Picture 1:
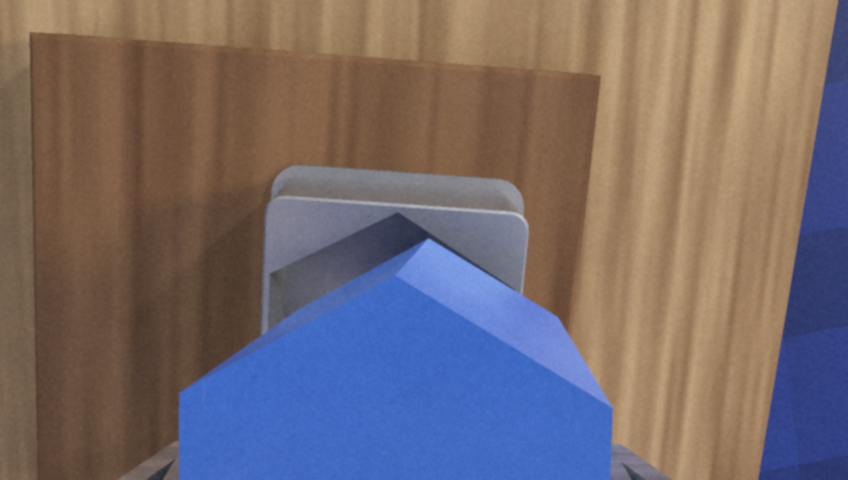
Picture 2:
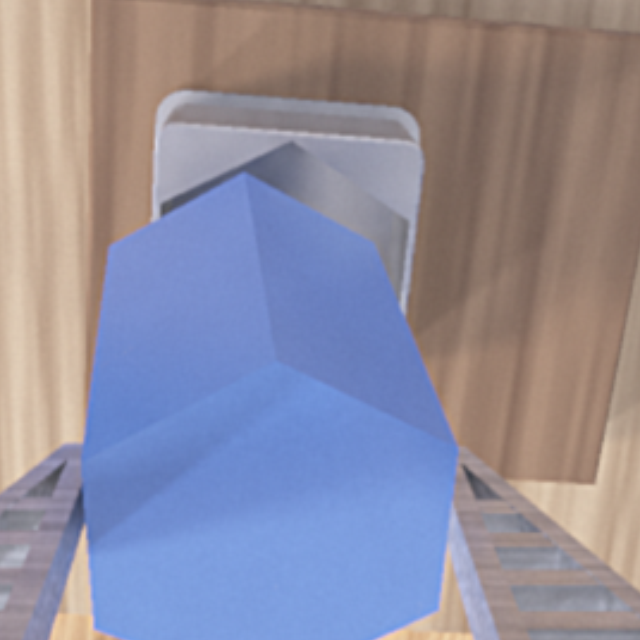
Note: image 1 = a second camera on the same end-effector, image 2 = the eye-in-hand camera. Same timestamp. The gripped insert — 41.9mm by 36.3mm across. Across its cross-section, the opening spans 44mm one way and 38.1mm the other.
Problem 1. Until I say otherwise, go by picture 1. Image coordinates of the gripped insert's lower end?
(425, 387)
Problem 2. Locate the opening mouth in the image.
(388, 349)
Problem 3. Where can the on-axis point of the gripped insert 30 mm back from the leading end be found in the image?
(408, 452)
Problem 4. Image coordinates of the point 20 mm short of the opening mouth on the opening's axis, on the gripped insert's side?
(385, 398)
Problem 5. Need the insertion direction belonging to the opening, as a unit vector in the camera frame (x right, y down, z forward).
[-0.02, -0.21, 0.98]
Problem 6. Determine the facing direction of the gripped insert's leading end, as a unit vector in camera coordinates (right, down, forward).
[0.06, -0.06, 1.00]
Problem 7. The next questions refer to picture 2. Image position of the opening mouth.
(280, 280)
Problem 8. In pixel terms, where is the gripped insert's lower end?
(243, 312)
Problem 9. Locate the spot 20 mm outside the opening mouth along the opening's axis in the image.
(281, 324)
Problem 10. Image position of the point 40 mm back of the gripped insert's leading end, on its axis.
(264, 482)
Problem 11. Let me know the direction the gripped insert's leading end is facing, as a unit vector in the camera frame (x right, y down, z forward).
[-0.11, -0.46, 0.88]
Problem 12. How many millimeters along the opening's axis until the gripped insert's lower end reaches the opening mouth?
15.4 mm
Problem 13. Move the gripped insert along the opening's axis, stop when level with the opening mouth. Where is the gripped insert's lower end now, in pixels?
(245, 279)
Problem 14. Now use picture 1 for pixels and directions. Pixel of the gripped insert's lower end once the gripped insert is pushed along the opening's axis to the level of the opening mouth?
(423, 350)
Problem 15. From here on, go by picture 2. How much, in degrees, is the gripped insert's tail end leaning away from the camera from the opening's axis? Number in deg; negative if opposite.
8
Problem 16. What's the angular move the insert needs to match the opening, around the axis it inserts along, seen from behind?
3 degrees clockwise
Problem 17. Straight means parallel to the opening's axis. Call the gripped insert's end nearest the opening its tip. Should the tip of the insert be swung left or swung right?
It should be swung right.
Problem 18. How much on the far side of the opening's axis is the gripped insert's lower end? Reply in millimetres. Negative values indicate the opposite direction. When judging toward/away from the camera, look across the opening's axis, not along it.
-0.1
